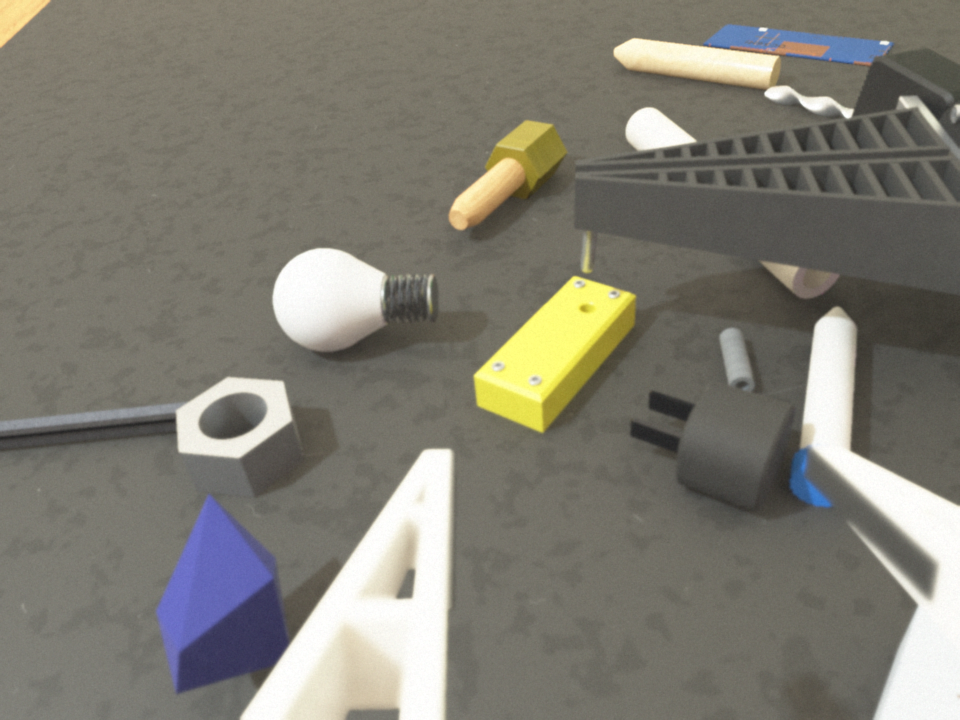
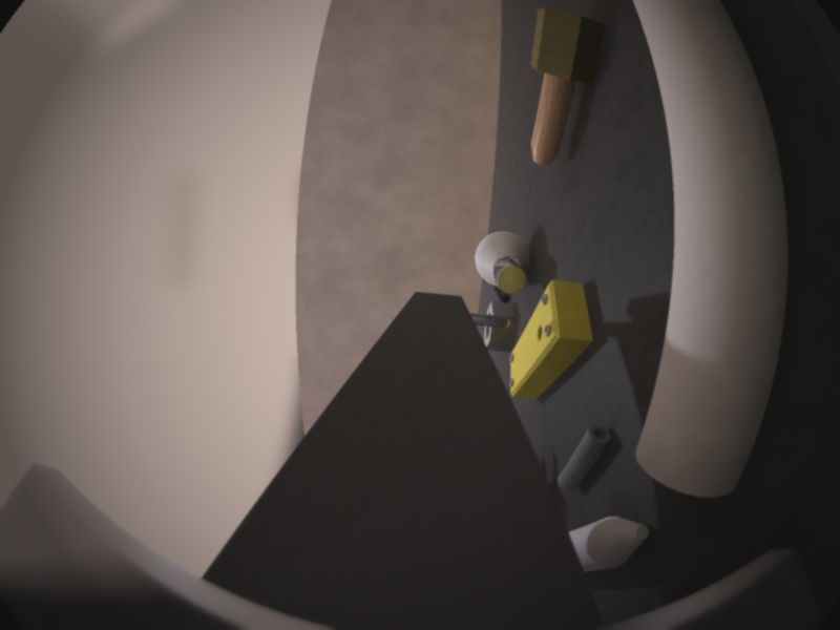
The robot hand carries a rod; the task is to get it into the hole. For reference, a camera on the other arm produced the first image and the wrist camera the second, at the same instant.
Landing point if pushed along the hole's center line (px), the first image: (586, 302)
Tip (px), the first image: (586, 271)
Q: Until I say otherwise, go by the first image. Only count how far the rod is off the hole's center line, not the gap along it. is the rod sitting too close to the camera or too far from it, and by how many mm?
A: too far from the camera, 2.8 mm
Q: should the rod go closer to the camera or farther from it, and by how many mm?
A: closer to the camera, 2.8 mm
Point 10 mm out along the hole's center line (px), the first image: (587, 282)
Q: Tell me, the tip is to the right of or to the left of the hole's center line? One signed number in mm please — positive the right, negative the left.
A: -0.3
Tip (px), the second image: (509, 322)
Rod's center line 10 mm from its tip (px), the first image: (589, 244)
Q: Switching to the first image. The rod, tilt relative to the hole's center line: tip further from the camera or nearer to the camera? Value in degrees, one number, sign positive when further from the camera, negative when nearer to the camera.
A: -2
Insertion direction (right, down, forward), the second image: [0.99, 0.11, -0.08]
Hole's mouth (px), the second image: (539, 333)
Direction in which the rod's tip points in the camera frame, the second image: [0.99, 0.11, 0.01]
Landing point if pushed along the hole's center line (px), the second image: (541, 326)
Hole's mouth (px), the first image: (587, 307)
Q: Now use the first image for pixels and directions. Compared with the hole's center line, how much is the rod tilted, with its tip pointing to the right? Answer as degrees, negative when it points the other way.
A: -5
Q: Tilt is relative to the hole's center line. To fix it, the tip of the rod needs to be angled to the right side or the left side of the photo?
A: It needs to be angled to the right side.
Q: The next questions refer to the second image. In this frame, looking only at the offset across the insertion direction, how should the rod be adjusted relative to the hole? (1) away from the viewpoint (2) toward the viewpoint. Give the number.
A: 1
